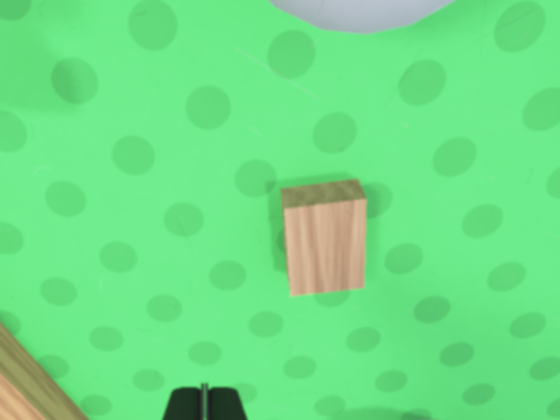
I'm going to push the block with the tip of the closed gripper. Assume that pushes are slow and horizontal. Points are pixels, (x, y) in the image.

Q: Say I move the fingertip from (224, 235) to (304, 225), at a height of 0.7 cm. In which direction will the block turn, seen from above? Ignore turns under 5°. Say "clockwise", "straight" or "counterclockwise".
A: clockwise
